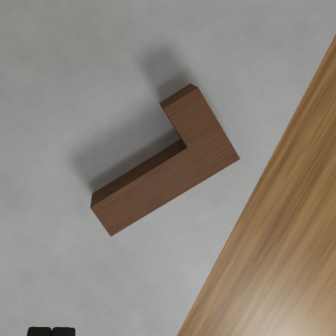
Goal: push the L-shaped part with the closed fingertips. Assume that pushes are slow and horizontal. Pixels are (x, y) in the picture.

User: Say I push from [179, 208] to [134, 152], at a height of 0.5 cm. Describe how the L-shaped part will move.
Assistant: It slides, and turns clockwise by about 40° (seen from above).
